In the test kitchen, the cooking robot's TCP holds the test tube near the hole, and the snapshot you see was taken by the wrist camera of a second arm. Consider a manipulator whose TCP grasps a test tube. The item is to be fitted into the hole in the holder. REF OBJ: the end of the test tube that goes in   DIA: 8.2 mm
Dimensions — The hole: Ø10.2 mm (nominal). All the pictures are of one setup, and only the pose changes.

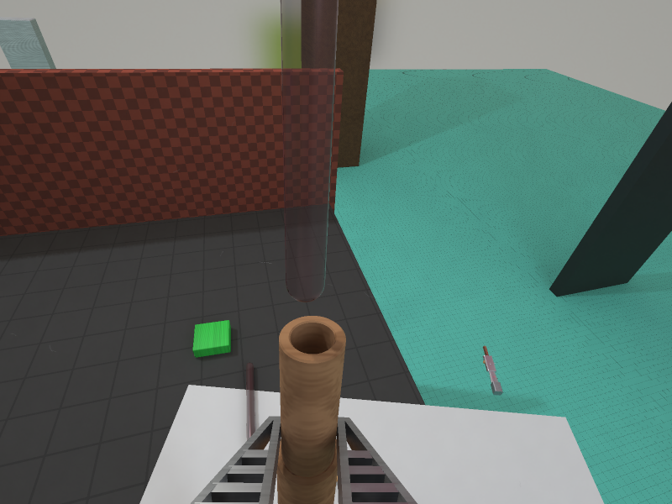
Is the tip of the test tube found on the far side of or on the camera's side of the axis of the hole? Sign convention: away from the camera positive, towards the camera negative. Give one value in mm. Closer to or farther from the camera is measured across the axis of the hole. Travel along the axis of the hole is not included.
1
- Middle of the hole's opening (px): [312, 336]
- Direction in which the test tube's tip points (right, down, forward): [-0.05, 0.87, 0.48]

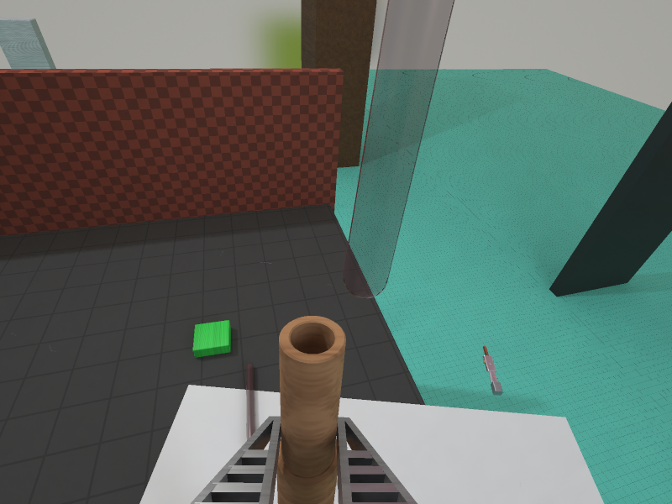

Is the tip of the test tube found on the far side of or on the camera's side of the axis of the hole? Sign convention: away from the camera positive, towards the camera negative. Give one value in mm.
-6
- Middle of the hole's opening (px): [312, 336]
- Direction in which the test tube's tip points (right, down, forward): [-0.13, 0.87, 0.47]

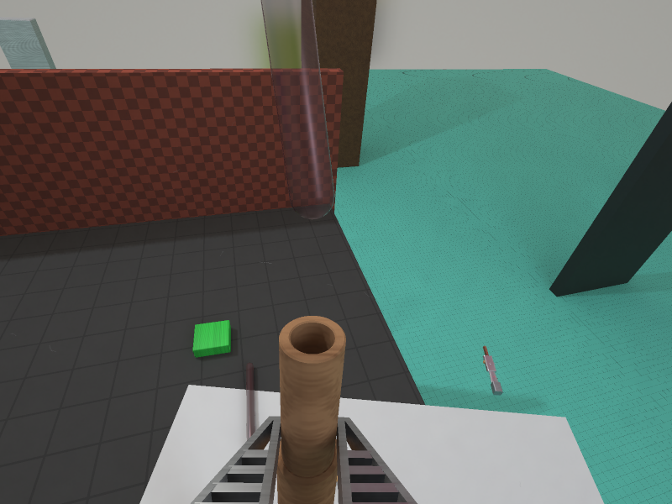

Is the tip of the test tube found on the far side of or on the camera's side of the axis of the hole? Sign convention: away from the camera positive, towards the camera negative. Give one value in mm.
0
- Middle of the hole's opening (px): [312, 336]
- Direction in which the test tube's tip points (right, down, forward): [0.12, 0.97, 0.22]

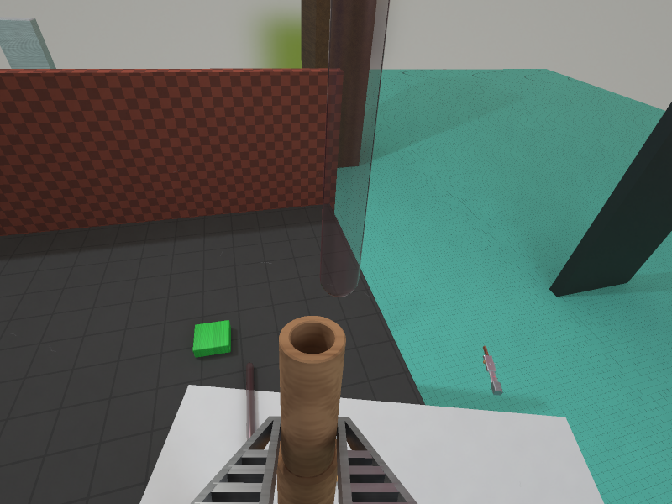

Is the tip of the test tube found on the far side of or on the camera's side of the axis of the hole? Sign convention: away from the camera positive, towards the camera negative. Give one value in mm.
2
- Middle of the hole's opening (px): [312, 336]
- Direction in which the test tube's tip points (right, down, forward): [-0.06, 0.85, 0.52]

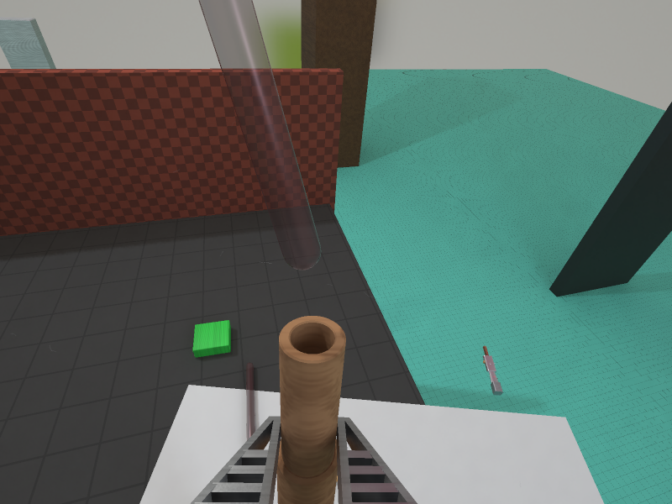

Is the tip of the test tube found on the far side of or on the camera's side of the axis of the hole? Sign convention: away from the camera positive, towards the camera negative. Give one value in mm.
5
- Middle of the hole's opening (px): [312, 336]
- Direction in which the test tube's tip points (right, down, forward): [0.23, 0.88, 0.41]

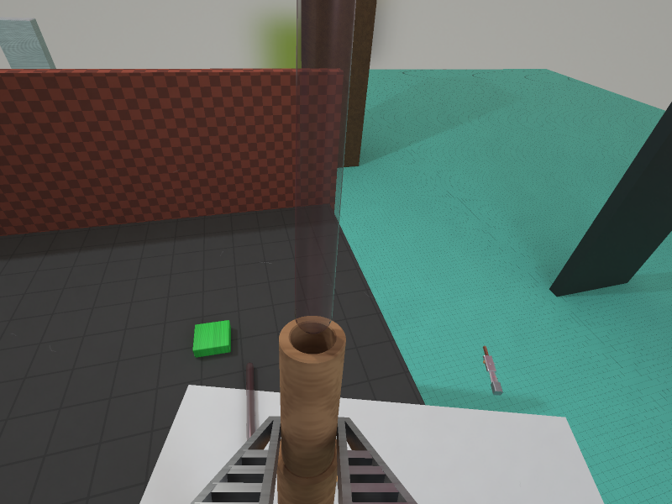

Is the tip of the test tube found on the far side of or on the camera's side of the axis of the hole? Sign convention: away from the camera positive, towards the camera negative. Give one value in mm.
0
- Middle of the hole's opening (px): [312, 336]
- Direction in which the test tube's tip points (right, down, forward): [-0.06, 0.87, 0.49]

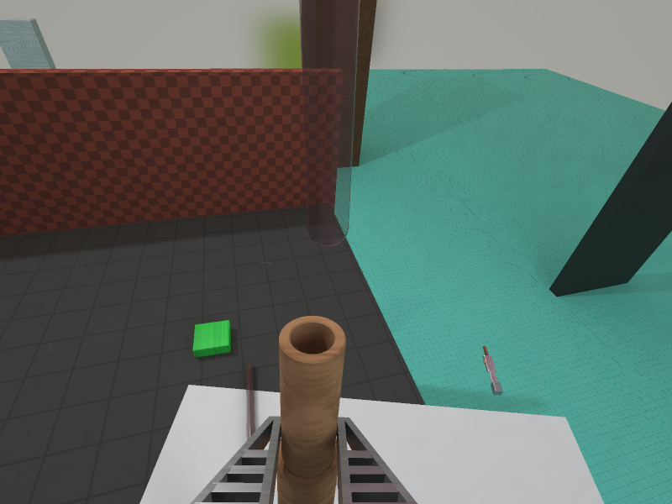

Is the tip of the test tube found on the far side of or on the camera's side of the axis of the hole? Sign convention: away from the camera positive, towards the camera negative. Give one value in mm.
4
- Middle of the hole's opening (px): [312, 336]
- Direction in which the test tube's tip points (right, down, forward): [-0.02, 0.80, 0.60]

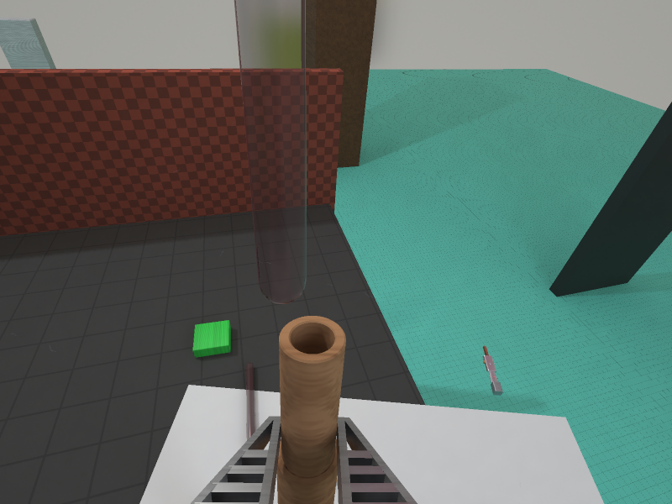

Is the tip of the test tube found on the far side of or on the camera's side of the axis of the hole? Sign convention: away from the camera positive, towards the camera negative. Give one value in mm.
-8
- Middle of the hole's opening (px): [312, 336]
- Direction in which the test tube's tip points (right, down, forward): [-0.04, 0.86, 0.51]
